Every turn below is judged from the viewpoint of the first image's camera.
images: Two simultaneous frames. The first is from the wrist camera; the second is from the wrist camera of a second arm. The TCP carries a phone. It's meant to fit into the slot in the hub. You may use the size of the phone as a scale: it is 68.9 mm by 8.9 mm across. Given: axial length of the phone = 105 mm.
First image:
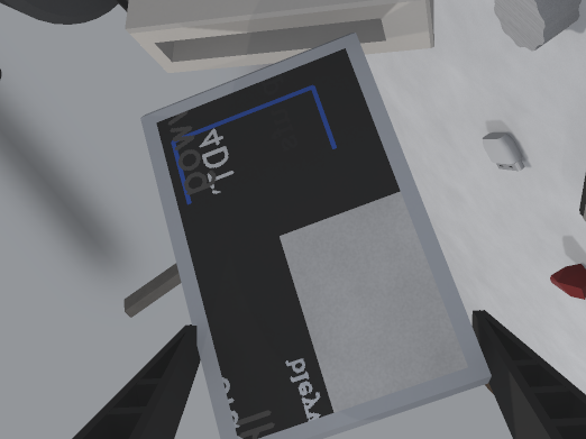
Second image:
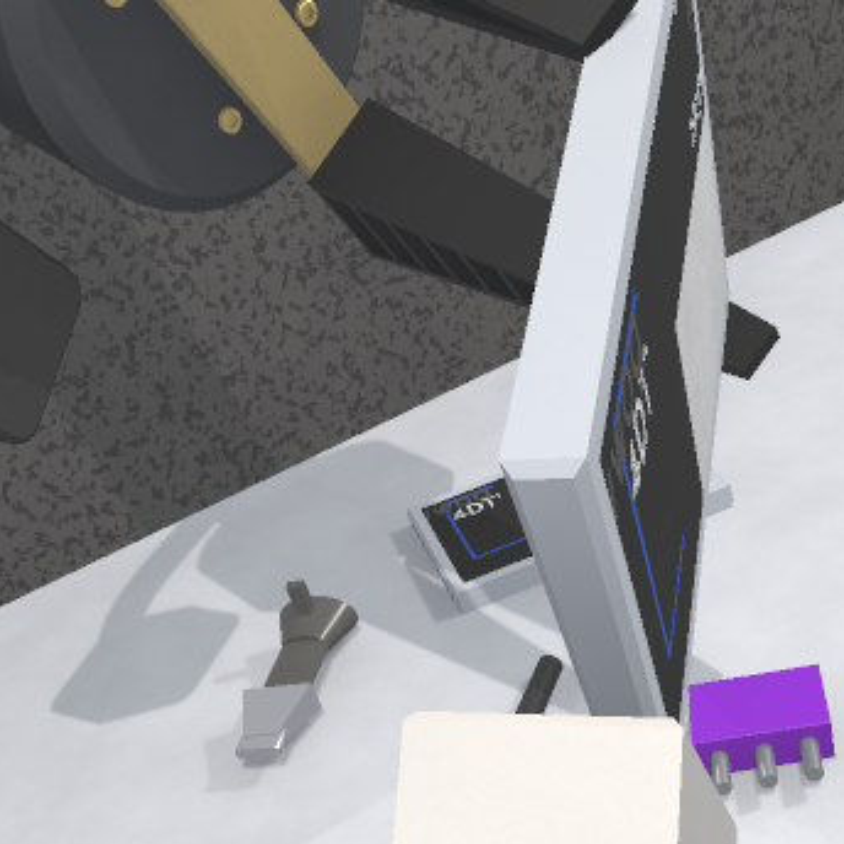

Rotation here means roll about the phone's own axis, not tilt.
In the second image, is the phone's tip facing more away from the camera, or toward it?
Toward
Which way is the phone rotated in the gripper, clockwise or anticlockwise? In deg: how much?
Anticlockwise, 9 degrees
